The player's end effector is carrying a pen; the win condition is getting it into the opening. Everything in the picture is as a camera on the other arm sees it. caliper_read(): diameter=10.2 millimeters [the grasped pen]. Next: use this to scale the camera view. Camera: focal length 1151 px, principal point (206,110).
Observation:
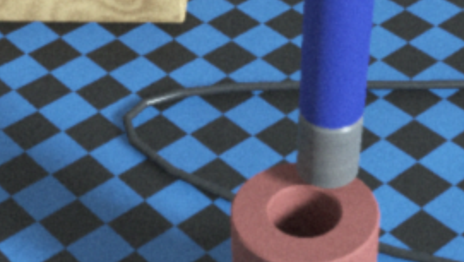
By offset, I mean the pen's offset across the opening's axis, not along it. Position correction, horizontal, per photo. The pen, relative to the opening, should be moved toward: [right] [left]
Left
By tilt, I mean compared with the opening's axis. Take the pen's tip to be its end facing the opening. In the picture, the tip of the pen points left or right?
left
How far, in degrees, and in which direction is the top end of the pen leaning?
2° to the right
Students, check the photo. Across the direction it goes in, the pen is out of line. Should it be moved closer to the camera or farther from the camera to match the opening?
Closer
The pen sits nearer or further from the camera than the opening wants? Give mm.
Further, 8 mm.
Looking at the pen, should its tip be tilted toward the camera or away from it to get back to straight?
toward
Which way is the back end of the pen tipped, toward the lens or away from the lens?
Toward the lens
